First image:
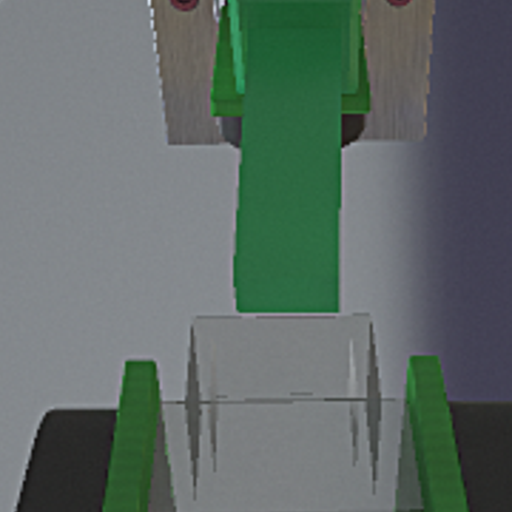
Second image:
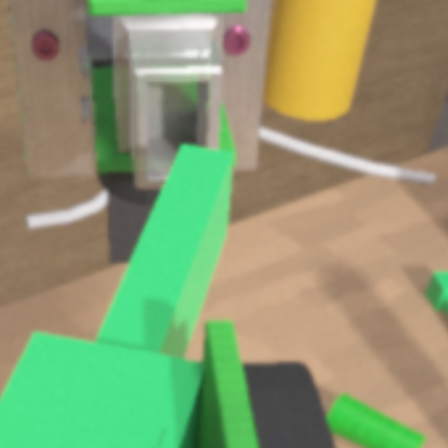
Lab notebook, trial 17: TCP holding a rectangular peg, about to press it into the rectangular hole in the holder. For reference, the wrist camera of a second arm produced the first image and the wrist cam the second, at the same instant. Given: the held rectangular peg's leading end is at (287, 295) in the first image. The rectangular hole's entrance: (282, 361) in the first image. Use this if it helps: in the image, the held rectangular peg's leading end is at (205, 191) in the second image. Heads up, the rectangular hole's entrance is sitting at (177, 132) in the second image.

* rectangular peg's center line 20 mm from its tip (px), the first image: (292, 132)
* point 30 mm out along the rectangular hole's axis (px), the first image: (279, 177)
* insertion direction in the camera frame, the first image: [0.03, 0.73, -0.69]
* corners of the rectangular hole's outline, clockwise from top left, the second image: (147, 84), (208, 82), (204, 176), (148, 178)
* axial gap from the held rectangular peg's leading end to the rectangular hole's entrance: 11.9 mm
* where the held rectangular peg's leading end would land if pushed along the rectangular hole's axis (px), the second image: (193, 136)
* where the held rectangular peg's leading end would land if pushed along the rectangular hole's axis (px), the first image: (289, 379)

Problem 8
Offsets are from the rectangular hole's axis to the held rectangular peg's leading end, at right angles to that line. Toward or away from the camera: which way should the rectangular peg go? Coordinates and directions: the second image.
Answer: Toward the camera

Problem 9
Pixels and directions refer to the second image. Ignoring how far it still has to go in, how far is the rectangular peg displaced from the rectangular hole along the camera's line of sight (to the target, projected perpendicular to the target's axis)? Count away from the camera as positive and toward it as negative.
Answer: +0.9 mm

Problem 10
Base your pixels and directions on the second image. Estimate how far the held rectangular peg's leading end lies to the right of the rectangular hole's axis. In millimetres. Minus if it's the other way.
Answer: 1.7

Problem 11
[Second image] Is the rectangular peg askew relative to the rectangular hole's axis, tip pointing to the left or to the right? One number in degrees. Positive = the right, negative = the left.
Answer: 18.0

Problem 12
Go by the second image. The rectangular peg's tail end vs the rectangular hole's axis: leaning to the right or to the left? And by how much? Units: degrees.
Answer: 18.0° left
